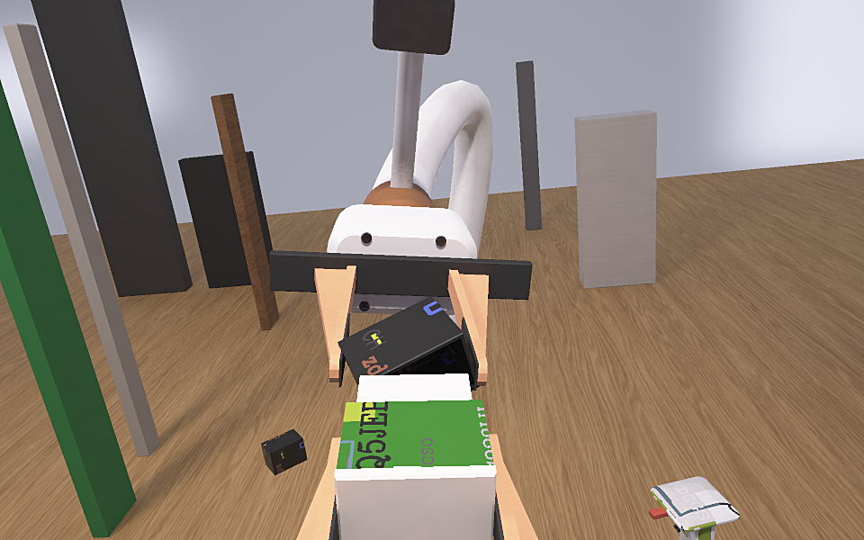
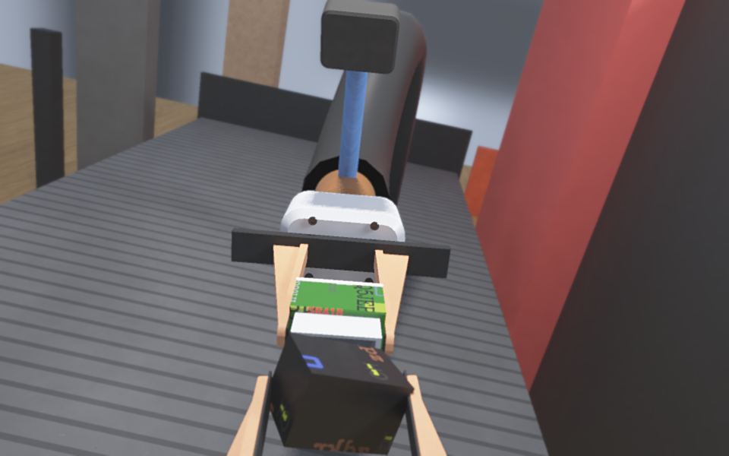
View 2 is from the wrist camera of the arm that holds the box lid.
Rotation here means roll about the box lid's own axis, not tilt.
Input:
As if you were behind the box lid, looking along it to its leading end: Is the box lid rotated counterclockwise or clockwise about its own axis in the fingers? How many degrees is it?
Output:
Clockwise, 21°
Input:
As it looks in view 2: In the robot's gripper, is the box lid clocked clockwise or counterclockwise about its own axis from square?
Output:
Clockwise
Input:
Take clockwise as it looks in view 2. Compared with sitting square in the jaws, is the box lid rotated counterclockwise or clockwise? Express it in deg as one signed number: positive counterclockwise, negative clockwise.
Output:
-21
